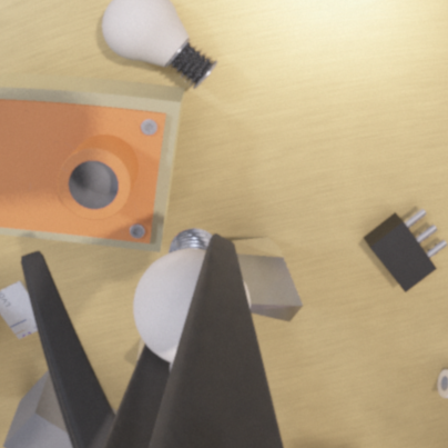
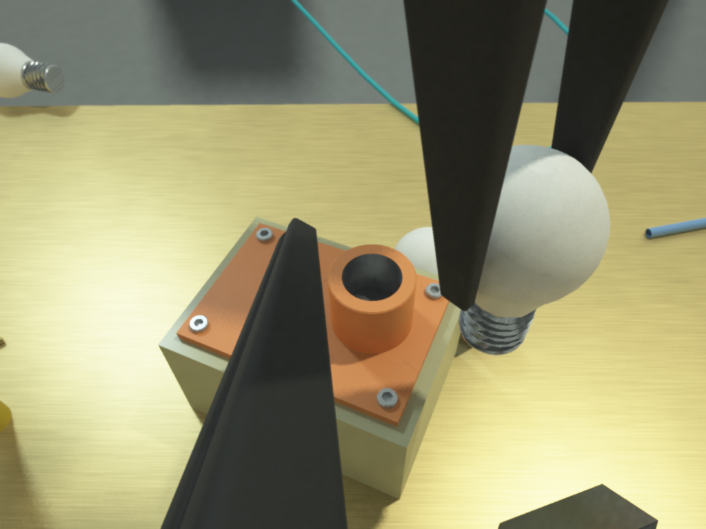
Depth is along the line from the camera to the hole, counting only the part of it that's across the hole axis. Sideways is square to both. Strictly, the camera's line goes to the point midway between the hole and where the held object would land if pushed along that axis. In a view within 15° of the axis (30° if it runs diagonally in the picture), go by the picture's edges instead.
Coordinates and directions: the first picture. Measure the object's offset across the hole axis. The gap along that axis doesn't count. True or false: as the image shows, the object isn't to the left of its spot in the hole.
True
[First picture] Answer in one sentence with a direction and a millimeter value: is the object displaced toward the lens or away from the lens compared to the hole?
It is displaced 6.9 mm away from the lens.
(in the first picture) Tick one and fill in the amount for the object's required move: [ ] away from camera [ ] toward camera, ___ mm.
Toward camera, 6.9 mm
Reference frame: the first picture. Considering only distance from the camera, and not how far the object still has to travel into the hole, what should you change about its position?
Move it closer to the camera
